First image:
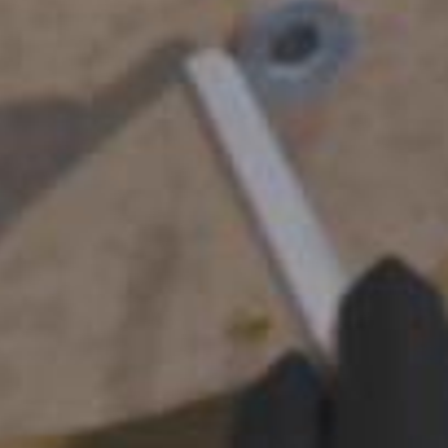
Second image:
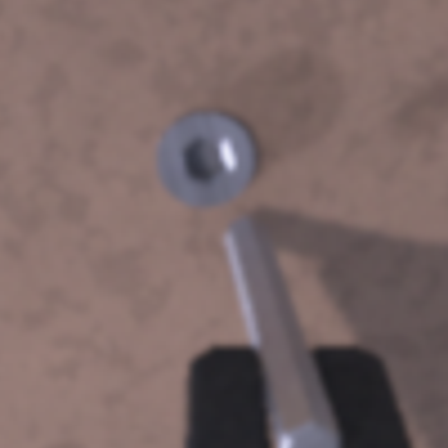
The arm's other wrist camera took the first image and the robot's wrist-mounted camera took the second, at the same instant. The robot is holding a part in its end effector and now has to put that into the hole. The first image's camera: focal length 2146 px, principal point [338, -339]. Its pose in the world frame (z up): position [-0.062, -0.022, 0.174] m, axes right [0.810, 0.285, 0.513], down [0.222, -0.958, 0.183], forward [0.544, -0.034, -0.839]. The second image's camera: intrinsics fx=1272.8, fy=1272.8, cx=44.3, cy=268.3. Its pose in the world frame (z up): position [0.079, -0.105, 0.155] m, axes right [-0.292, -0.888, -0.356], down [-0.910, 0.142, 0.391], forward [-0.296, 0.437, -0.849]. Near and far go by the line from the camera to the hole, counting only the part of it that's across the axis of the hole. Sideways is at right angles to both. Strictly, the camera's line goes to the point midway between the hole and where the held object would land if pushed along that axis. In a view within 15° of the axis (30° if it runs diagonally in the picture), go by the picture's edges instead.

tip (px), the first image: [205, 69]
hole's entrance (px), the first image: [296, 49]
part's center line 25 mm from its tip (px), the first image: [307, 279]
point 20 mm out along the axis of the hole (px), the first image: [396, 204]
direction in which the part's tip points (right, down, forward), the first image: [-0.35, -0.46, 0.81]
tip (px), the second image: [245, 233]
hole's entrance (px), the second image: [205, 161]
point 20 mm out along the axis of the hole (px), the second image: [214, 213]
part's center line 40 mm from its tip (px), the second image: [296, 402]
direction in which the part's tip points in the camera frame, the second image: [0.04, -0.38, 0.93]
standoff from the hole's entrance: 1.5 mm
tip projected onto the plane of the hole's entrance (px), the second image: [244, 229]
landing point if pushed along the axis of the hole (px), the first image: [198, 58]

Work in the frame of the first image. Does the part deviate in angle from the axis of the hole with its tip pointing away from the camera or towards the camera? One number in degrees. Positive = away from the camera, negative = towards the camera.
2

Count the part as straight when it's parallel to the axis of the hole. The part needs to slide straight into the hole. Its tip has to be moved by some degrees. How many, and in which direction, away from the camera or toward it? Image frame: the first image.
2 degrees, toward the camera.

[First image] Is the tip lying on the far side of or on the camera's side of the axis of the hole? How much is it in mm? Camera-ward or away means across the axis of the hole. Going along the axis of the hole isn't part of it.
camera's side, 5.4 mm

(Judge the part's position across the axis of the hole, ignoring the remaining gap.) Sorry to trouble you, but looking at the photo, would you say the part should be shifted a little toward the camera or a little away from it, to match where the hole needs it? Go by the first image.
away

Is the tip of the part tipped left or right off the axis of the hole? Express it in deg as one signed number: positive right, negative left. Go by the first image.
3

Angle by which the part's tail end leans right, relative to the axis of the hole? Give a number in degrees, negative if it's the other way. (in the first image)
-3

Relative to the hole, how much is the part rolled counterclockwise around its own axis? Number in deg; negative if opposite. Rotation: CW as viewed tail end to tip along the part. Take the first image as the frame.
-18

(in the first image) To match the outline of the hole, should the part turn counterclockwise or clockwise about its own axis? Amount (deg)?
counterclockwise, 18 deg

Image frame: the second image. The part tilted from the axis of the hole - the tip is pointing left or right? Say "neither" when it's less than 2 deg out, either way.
neither

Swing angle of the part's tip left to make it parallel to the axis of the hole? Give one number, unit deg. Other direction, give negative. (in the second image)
-1

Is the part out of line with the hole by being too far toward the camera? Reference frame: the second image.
No

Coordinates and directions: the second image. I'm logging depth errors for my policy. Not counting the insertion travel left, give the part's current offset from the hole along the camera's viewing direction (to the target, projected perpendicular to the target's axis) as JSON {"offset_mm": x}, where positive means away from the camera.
{"offset_mm": 8.8}
